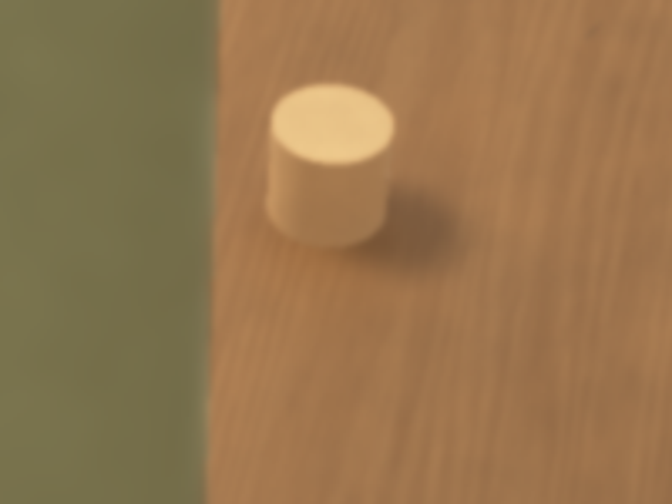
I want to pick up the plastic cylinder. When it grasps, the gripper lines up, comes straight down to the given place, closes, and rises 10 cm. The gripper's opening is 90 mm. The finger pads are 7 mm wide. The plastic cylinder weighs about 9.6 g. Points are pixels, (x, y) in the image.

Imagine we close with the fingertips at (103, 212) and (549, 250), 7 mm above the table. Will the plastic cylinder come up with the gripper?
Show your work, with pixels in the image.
Way in: clear.
The fingers overlap it by 16 mm from their tips.
They meet a corner or a slope.
That's too steep for friction to hold.
Answer: No.
